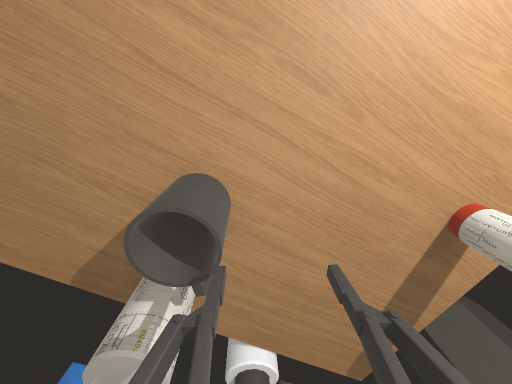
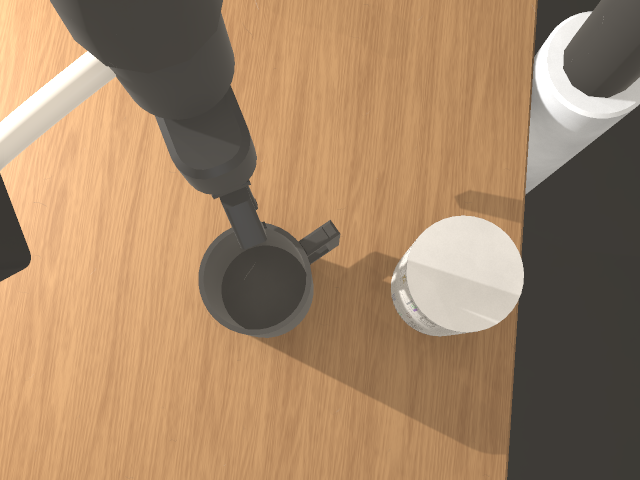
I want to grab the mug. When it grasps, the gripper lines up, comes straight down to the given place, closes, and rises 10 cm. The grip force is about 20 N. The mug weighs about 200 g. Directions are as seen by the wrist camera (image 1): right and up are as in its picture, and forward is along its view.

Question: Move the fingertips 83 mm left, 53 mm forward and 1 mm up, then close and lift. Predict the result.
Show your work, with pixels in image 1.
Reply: Open fingertips: [153, 250] and [229, 249]
Their height above the table: 46 mm
Way in: clear.
The fingers overlap it by 42 mm from their tips.
Width at the pads: 14 mm
Once gripped, the pads press on it head-on.
Weight: about 200 g
Center of mass: [192, 224], 26 mm horizontally from the middle of where it's gripped
The pads can hold that.
Answer: It's held firmly, and lifts cleanly.
